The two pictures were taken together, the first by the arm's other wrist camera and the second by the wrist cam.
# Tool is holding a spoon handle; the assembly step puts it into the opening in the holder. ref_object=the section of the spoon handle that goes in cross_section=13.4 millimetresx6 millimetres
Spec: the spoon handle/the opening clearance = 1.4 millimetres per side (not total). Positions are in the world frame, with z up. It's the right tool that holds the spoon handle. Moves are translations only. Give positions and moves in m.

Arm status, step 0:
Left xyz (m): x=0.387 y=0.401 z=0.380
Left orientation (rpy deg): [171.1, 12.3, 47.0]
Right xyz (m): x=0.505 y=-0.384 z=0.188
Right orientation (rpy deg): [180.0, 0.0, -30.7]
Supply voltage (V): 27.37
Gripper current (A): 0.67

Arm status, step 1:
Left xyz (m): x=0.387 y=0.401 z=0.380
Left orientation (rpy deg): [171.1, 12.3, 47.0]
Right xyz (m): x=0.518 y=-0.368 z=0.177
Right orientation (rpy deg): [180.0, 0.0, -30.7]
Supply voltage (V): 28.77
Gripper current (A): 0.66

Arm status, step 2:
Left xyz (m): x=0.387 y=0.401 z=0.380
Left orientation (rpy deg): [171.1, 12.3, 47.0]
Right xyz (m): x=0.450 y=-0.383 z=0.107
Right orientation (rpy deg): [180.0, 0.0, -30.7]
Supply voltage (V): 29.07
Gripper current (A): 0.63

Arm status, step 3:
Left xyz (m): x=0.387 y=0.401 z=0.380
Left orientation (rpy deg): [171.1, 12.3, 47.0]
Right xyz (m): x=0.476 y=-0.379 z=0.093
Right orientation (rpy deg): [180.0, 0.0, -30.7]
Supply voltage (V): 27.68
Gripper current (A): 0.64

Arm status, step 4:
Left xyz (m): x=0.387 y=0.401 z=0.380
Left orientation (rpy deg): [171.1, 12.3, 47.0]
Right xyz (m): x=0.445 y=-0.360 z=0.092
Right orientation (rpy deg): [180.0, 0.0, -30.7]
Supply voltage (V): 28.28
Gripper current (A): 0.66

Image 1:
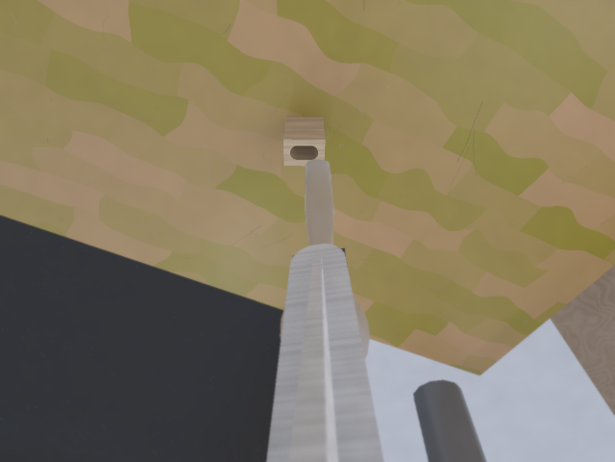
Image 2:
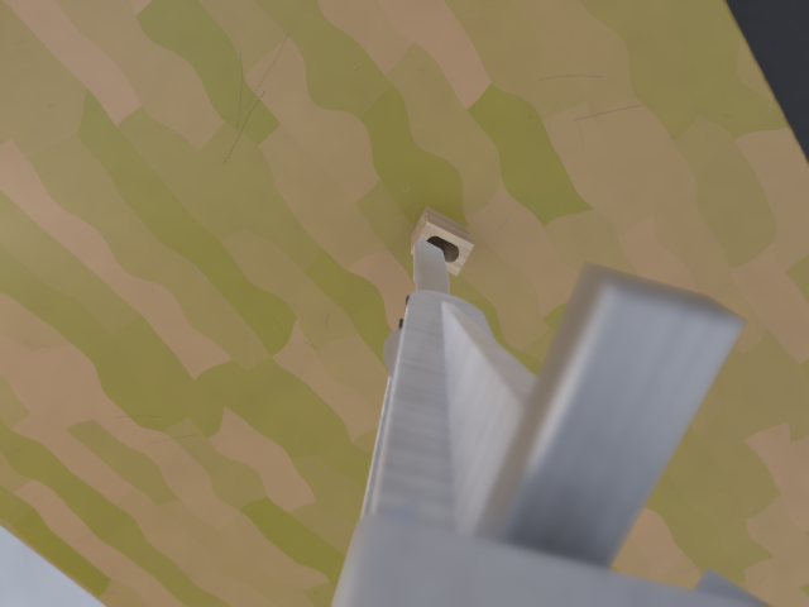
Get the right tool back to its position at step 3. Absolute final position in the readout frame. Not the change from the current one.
x=0.476 y=-0.379 z=0.093
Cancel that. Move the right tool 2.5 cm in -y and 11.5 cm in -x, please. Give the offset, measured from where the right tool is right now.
x=-0.115 y=-0.025 z=0.000
